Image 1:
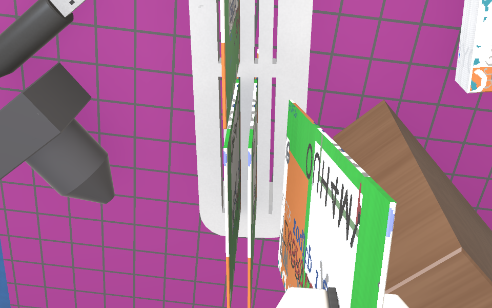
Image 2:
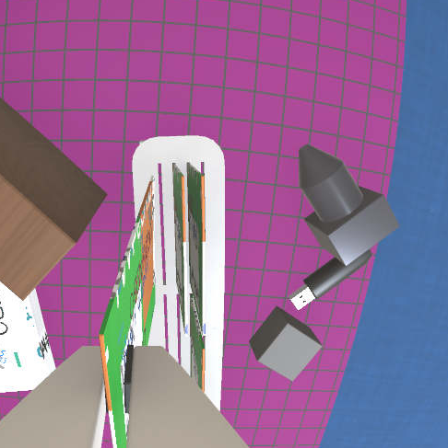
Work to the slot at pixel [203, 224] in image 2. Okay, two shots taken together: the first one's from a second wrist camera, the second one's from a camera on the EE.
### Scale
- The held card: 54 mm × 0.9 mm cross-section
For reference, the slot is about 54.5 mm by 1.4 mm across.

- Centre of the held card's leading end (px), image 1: (284, 185)
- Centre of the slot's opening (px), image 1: (222, 149)
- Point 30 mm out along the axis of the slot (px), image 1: (213, 194)
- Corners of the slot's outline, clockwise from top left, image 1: (218, 79), (222, 79), (225, 210), (221, 210)
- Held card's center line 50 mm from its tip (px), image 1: (318, 261)
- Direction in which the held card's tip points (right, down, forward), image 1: [-0.08, -0.26, 0.96]
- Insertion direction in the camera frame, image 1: [0.05, -0.46, 0.88]
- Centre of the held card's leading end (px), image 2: (153, 243)
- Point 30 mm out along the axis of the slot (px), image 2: (213, 242)
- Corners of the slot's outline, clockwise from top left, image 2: (200, 164), (204, 164), (205, 281), (202, 281)
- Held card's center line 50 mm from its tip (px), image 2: (134, 326)
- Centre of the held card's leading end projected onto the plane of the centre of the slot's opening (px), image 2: (153, 228)
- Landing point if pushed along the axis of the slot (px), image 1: (282, 148)

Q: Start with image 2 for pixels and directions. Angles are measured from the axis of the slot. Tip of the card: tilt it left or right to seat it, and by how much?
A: Left by 6.4°

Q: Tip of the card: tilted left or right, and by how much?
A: Right by 6.4°

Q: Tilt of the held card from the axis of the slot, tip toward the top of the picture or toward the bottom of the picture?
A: Up

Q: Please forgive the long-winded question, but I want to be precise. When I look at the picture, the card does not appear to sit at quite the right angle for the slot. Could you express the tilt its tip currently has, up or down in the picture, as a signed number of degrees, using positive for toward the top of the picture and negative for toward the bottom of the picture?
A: +12.6°

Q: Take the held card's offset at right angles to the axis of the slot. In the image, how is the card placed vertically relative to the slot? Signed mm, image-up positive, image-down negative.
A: -2 mm

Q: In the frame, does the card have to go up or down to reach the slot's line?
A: It has to go up in the frame.

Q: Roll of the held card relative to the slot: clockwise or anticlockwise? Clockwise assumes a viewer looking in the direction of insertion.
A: Clockwise

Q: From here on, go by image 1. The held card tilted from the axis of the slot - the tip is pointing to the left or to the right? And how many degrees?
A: Left, 6.2°

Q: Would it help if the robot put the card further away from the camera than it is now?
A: Yes
